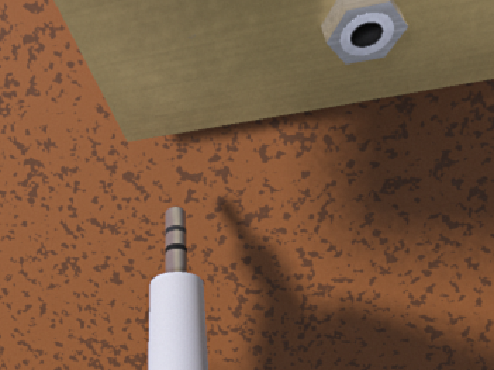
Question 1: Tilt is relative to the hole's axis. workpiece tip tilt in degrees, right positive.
-2

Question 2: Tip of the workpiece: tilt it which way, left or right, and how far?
2° to the right

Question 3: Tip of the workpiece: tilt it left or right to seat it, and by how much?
Right by 2°

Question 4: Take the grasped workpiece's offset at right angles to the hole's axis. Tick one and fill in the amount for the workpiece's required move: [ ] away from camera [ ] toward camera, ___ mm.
Toward camera, 27.0 mm

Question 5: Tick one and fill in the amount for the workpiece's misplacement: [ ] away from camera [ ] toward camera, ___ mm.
Away from camera, 27.0 mm

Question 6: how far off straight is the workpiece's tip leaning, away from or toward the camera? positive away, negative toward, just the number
+2°

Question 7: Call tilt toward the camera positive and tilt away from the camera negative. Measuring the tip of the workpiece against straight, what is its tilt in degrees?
-2°

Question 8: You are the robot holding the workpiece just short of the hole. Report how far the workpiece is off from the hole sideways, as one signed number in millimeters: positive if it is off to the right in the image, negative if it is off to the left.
-31.4 mm
